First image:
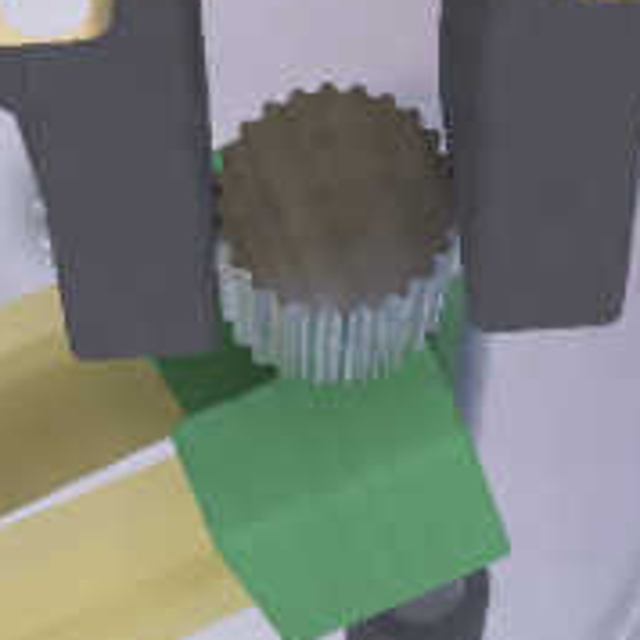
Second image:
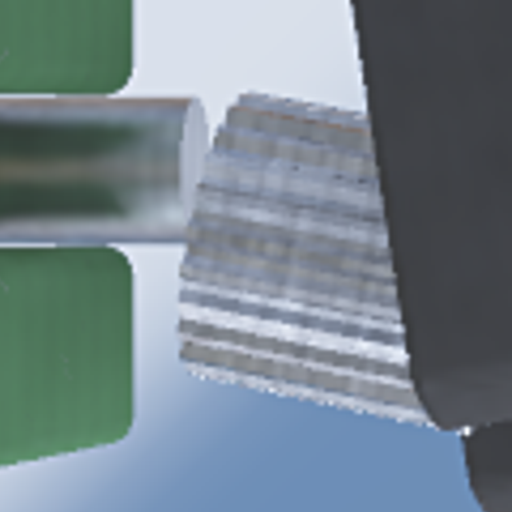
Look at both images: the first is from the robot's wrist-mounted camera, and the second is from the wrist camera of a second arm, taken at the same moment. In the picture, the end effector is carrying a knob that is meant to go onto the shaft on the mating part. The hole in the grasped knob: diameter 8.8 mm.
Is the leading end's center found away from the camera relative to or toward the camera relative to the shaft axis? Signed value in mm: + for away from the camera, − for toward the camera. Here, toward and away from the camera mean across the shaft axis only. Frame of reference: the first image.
-7.1

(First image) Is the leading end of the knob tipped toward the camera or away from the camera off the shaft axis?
away
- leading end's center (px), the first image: [331, 280]
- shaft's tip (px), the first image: [450, 221]
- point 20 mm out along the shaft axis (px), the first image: [465, 47]
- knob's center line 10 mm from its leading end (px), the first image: [334, 227]
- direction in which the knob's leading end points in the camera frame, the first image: [0.04, 0.22, 0.97]
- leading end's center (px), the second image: [221, 233]
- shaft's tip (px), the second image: [196, 170]
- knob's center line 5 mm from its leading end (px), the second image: [312, 251]
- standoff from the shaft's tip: 3.5 mm
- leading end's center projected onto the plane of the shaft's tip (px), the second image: [157, 232]
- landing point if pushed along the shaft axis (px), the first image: [331, 306]
